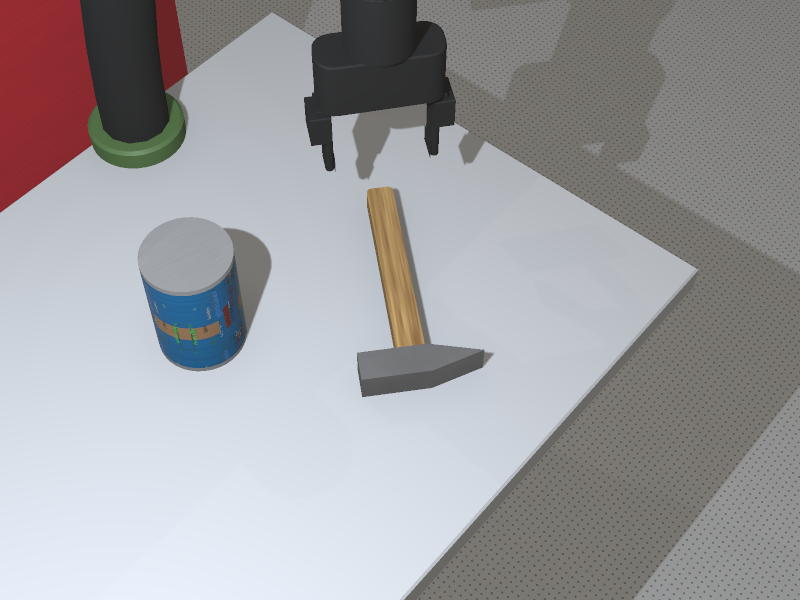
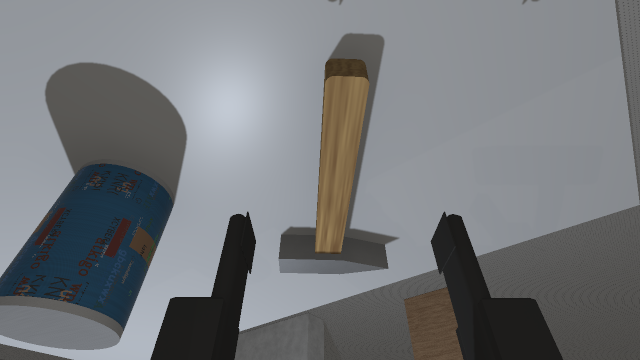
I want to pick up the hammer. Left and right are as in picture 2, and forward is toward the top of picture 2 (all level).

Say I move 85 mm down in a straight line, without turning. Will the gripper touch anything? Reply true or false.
false
